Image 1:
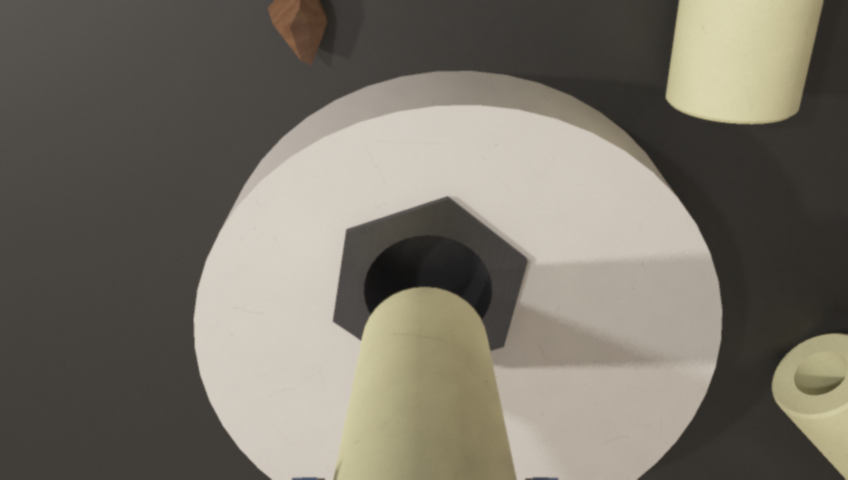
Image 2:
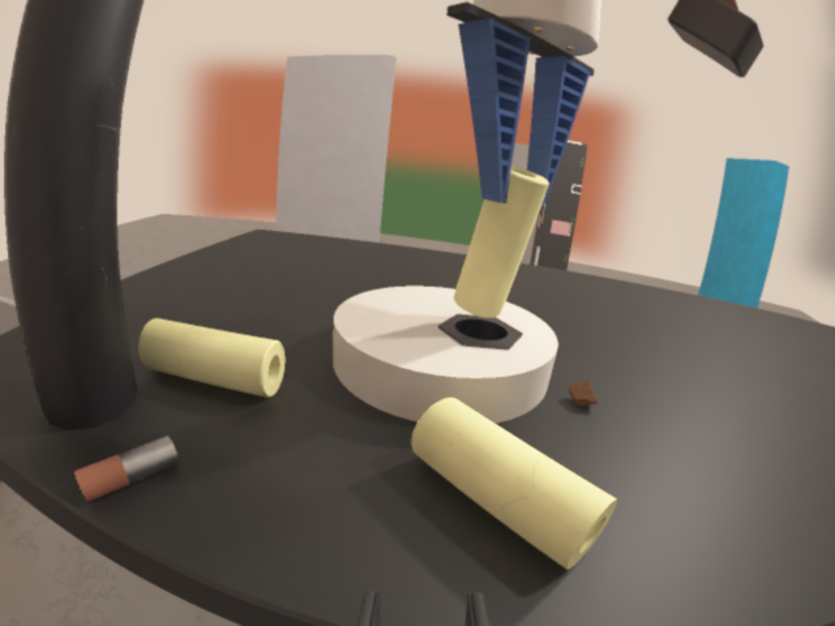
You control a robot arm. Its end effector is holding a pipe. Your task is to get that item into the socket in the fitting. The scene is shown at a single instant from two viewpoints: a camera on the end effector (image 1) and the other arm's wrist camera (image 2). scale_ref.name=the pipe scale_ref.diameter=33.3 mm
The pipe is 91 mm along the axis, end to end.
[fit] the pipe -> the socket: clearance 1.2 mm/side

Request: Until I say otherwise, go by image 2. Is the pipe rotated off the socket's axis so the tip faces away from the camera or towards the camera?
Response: away
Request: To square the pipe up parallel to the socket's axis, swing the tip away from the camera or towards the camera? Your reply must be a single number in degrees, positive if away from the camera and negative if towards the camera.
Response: -8
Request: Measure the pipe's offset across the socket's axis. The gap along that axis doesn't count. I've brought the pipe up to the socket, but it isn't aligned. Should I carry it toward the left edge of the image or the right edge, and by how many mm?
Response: The right edge, 5.2 mm
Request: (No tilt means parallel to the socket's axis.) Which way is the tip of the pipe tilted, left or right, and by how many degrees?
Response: Left, 10 degrees
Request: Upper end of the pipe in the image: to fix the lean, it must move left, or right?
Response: left
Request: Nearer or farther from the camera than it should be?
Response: farther
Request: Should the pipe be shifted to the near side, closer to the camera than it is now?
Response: Yes
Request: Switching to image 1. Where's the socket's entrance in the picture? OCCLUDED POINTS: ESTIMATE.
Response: (428, 292)
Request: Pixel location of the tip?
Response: (424, 347)
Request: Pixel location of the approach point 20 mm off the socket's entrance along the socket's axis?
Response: (428, 333)
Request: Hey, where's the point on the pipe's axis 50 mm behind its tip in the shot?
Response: (424, 445)
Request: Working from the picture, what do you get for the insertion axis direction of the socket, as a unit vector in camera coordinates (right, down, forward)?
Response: [0.00, -0.47, 0.88]
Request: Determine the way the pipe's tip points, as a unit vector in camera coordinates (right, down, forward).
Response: [0.00, -0.26, 0.97]
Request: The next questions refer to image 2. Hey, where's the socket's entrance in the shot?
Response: (481, 329)
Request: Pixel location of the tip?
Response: (477, 303)
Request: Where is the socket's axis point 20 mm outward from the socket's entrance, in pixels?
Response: (486, 300)
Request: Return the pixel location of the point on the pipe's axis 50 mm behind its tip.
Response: (501, 234)
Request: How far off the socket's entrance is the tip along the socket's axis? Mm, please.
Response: 15.3 mm
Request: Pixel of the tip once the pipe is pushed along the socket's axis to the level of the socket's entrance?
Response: (474, 324)
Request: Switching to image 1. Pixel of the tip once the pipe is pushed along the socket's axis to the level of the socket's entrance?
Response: (424, 314)
